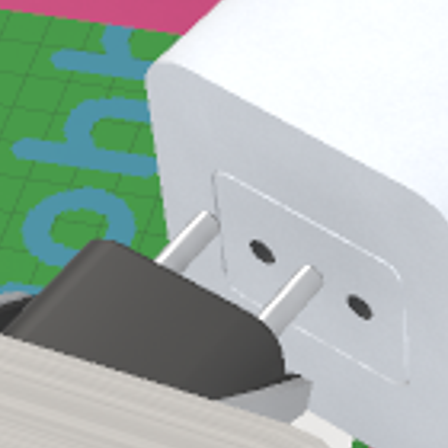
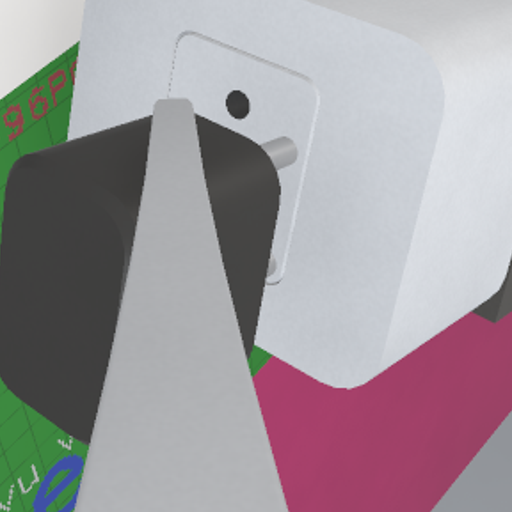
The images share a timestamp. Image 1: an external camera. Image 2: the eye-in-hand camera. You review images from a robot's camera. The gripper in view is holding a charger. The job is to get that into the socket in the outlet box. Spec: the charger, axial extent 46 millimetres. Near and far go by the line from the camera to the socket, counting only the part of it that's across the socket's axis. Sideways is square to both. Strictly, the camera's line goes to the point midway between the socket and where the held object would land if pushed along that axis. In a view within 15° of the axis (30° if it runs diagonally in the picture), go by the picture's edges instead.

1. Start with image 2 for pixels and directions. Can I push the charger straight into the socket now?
Not yet. Tilt the charger's back end 2 deg toward the viewer, pivoting on its tip. Shift the charger 9.9 mm toward the top of the picture and 13.1 mm away from the viewer. Then slide it straight in.
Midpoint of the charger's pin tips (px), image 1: (262, 246)
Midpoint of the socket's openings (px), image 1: (310, 279)
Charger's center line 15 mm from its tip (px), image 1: (199, 314)
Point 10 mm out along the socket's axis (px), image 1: (269, 321)
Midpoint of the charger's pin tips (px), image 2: (277, 206)
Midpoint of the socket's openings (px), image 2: (228, 158)
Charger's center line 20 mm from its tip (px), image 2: (191, 244)
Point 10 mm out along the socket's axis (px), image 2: (189, 171)
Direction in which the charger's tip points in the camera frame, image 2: [0.67, -0.21, 0.71]
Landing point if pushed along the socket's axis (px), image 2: (310, 192)
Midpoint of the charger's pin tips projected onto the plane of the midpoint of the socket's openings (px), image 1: (300, 207)
